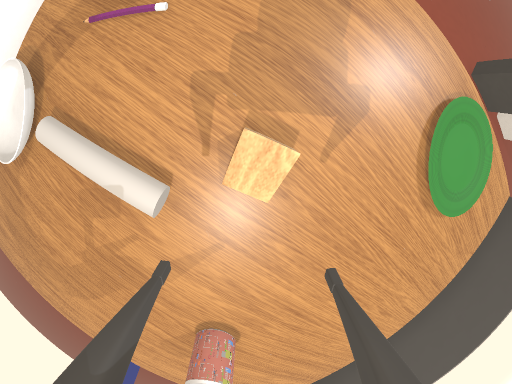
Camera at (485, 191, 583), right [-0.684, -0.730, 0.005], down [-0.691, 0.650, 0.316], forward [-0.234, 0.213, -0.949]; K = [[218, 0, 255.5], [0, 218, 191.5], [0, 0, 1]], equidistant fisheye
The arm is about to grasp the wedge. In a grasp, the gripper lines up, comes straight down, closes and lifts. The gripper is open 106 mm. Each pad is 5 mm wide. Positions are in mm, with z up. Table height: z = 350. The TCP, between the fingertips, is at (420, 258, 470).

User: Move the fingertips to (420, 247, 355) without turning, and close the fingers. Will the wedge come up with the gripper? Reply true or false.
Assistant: false

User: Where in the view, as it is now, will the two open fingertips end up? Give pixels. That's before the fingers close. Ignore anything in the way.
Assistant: (210, 197) and (303, 202)
